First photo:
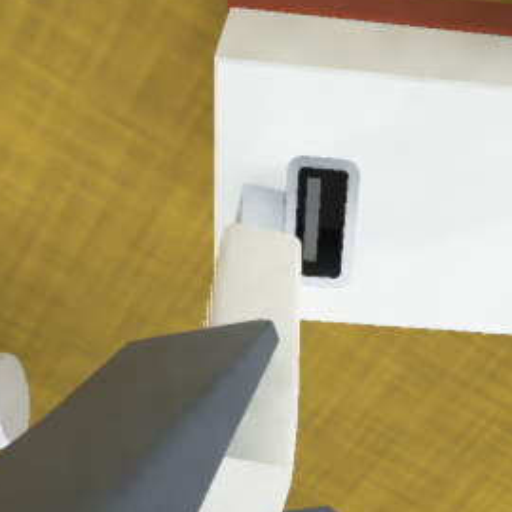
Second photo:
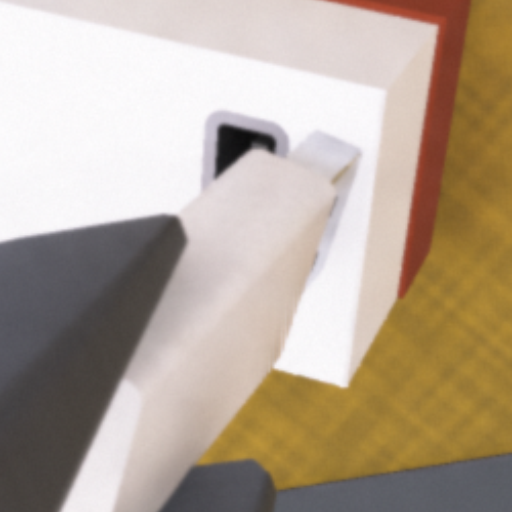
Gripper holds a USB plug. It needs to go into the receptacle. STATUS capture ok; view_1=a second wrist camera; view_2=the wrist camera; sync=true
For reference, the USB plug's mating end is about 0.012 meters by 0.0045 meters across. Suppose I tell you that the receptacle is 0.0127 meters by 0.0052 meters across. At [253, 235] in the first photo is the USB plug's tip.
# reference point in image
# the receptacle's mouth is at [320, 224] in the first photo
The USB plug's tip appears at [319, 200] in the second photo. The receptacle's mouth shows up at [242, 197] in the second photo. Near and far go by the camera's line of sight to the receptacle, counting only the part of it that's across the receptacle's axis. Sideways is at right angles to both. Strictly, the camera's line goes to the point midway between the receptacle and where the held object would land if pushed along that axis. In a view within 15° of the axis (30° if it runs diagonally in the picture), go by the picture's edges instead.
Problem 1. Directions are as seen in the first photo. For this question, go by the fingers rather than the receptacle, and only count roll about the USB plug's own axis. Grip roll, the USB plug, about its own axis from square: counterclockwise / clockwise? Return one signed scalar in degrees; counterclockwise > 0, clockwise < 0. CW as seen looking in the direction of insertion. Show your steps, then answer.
Across its tip, its midline runs from [232, 230] to [274, 240]
Square in the fingers, that would run from [233, 240] to [274, 230]
So it's rolled about 30° clockwise
Answer: -30

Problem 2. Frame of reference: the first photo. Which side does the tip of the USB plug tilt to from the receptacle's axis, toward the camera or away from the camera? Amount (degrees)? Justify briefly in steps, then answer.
Tip at [253, 235]
30 mm back along its center line: [236, 419]
If it were straight, that would be at [226, 401]
The difference has a component of 16.9 px away from the camera
At about 9.7 px/mm, that's 16.9 / 9.7 = 1.7 mm
Its back end leans asin(1.7 / 30) = 3° that way, so its tip points toward the camera
Answer: 3 degrees toward

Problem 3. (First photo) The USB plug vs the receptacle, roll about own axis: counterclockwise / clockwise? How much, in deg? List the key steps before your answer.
Across its tip, its midline runs from [232, 230] to [274, 240]
Matched to the receptacle, that would run from [232, 234] to [275, 236]
So it's rolled about 10° clockwise
Answer: 10 degrees clockwise

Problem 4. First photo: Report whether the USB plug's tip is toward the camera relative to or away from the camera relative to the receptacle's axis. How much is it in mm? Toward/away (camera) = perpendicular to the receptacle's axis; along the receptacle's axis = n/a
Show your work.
The first photo: tip at [253, 235], receptacle at [320, 224]
The second photo: tip at [319, 200], receptacle at [242, 197]
Let g be the gap along the axis, d the offset away from the first photo's camera, and s the offset to the right in the first photo
s ≈ -6.8 mm
In the first photo it looks 1.6 mm out along the axis: 0.44 g + 0.9 d + 0.06 s = 1.6
In the second photo it looks -4.0 mm out along the axis: 0.54 g - 0.74 d + 0.4 s = -4.0
Solving: g = 0.4 mm, d = 2.0 mm
Answer: 2.0 mm away

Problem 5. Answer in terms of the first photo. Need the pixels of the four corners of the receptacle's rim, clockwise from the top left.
[298, 165], [349, 170], [340, 278], [292, 275]

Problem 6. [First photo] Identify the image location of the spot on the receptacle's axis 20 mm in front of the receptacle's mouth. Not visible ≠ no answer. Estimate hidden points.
[315, 323]

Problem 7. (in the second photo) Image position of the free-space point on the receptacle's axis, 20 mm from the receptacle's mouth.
[143, 309]

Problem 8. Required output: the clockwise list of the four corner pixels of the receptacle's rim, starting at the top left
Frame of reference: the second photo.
[218, 121], [277, 135], [265, 269], [209, 254]

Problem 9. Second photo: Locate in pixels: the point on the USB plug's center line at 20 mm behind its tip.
[225, 300]

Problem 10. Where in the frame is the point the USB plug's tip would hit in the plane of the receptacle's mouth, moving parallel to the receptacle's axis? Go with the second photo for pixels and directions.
[321, 198]

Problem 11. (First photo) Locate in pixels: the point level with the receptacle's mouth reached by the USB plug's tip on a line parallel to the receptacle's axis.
[254, 233]
